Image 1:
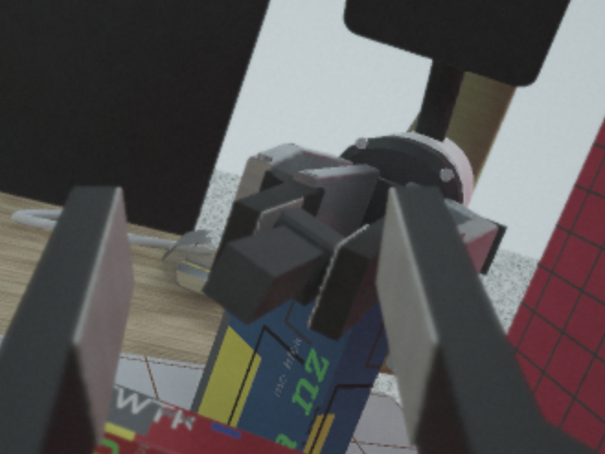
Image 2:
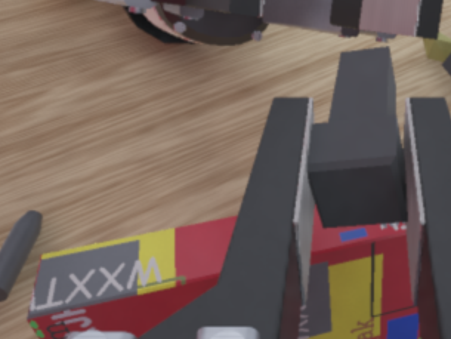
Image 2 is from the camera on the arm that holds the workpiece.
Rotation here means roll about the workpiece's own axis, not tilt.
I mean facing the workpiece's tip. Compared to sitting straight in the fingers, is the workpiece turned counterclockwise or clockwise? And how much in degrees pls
Clockwise, 10 deg
